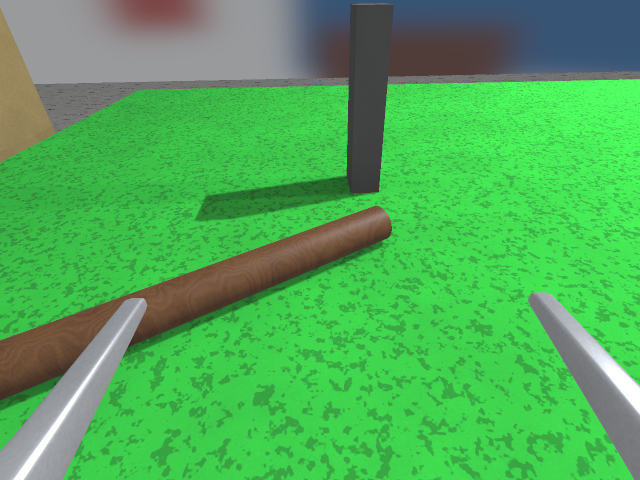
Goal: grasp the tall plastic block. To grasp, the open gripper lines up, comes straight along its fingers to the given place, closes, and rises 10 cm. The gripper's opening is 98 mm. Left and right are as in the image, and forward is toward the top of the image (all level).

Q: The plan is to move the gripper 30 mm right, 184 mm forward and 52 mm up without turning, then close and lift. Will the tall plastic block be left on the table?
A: No.

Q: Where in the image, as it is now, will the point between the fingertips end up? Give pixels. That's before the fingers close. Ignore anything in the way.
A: [375, 17]

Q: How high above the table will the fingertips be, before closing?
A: 111 mm
